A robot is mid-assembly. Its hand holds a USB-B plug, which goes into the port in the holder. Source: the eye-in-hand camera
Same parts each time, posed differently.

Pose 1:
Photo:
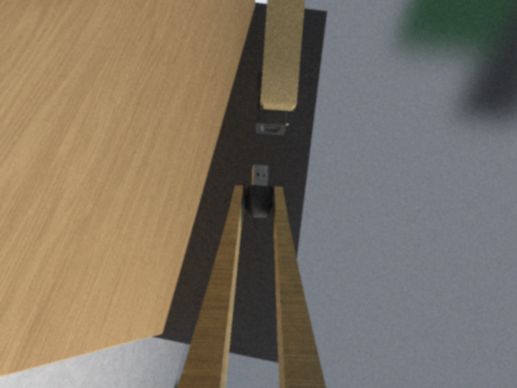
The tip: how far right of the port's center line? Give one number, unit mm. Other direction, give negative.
-4.2
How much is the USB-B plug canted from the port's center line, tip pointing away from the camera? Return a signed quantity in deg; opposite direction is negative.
0.1
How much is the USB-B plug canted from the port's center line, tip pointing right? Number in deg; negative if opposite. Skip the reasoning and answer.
-2.4

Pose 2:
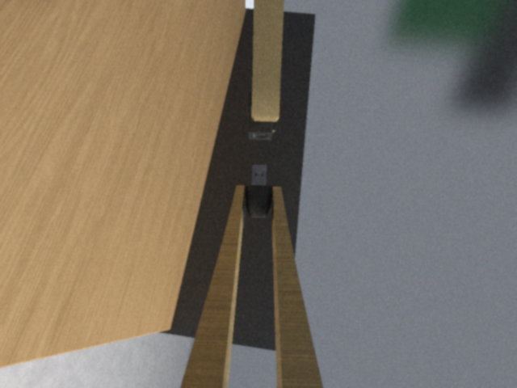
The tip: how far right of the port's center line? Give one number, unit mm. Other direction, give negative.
0.0
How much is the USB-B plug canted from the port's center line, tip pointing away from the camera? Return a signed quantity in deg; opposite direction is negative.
0.0
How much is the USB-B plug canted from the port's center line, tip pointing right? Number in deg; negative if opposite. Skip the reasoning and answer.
0.0

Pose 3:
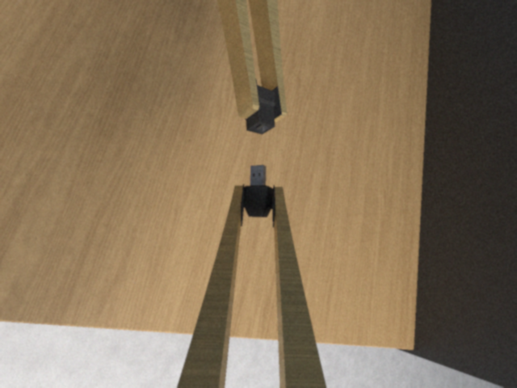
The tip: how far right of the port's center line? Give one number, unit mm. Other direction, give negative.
-2.4
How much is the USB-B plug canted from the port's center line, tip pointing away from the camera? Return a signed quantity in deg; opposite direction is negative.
-4.4
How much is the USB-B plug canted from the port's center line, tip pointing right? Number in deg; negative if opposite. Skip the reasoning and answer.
5.8

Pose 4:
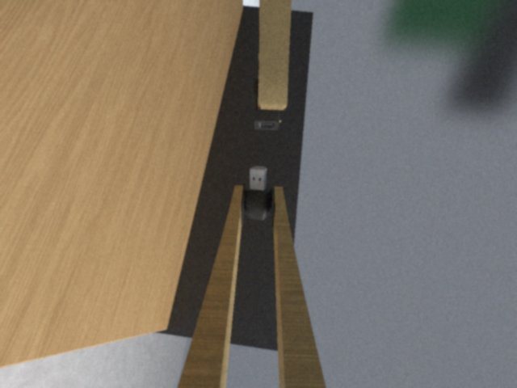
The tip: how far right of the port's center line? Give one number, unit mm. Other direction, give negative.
-3.4
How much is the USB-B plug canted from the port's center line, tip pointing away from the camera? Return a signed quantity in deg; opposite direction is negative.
-24.2
